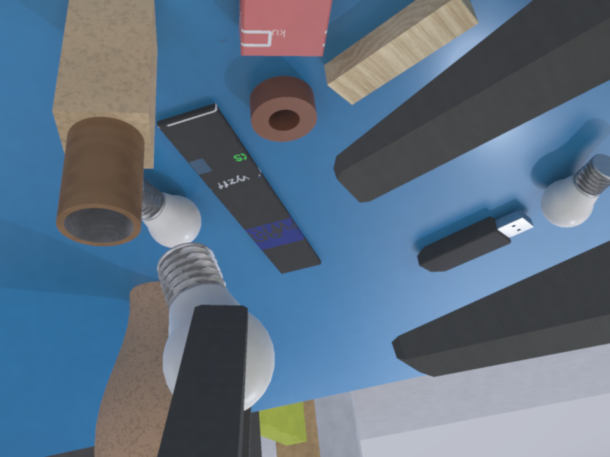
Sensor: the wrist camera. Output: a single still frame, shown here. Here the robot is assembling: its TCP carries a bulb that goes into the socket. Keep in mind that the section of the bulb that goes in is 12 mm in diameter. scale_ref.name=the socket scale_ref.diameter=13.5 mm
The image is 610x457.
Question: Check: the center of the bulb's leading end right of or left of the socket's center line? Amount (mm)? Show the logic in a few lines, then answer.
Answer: Leading end at [185, 262], socket at [99, 226]
Gap along the axis ≈ 8.0 mm
Pushed straight in, it lands at [185, 228]
Its miss has a component of 85.8 px right
Scale that way ≈ 5.03 px/mm
Offset = 85.8 / 5.03 = 17.1 mm
Final answer: 17.1 mm right

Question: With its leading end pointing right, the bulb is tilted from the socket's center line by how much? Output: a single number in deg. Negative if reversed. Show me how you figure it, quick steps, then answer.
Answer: Leading end at [185, 262]
10 mm back along its center line: [198, 298]
If it were straight, that would be at [185, 307]
The difference has a component of 11.5 px right
At about 5.26 px/mm, that's 11.5 / 5.26 = 2.2 mm
Its tail end leans asin(2.2 / 10) = 13° that way, so its leading end points left
Final answer: -13

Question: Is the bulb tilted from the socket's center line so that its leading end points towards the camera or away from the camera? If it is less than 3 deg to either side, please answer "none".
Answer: away
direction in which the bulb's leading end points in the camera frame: [-0.38, -0.66, 0.65]
